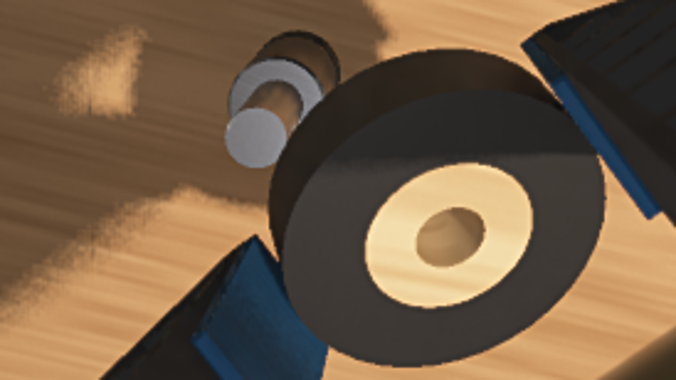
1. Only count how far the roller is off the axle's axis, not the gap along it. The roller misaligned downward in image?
Yes

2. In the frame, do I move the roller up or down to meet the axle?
up

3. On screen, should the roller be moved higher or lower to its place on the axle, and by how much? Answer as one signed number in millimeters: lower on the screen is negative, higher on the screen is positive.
+4.5 mm

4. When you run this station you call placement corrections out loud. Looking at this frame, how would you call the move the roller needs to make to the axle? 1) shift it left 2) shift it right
1

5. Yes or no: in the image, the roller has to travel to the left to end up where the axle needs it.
Yes

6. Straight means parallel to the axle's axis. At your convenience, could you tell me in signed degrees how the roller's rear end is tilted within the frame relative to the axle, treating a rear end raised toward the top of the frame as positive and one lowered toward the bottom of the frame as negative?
-19.1°

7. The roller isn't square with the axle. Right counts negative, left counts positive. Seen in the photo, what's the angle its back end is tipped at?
-15.9°

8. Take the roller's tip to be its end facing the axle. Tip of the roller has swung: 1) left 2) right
1

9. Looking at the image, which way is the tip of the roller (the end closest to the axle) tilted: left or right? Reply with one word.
left
